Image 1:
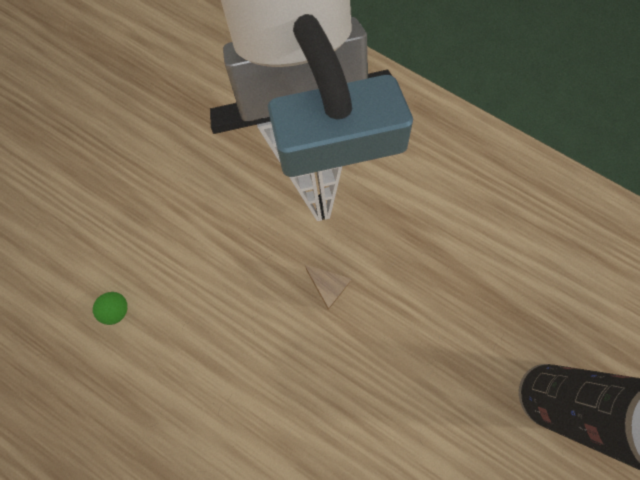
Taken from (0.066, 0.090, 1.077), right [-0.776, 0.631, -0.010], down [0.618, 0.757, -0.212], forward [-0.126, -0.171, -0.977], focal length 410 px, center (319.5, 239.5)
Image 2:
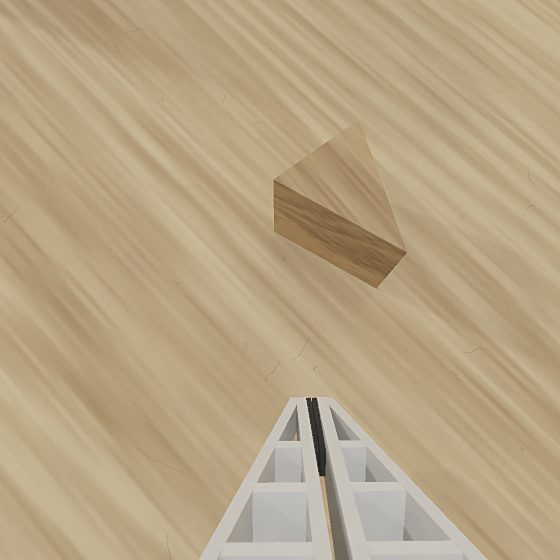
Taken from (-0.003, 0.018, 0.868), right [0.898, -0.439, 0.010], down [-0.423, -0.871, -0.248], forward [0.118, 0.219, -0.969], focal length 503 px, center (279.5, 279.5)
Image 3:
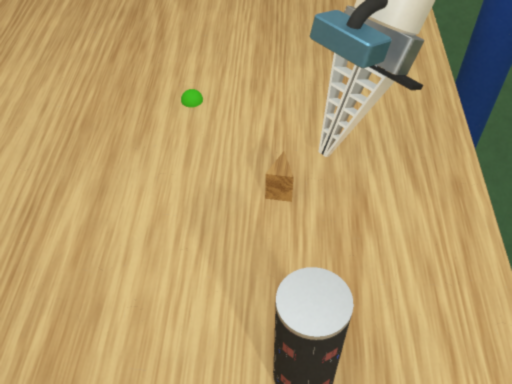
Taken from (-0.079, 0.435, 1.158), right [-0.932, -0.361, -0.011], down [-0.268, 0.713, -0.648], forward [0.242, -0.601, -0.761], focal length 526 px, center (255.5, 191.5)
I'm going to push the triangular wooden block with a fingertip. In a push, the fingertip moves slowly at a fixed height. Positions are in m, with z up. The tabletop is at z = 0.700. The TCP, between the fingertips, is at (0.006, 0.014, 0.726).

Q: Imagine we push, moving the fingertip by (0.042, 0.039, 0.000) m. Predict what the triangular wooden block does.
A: It slides, and turns counterclockwise by about 35° (seen from above).

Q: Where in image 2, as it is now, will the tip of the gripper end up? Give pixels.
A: (378, 224)

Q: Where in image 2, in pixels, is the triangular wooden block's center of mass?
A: (336, 211)
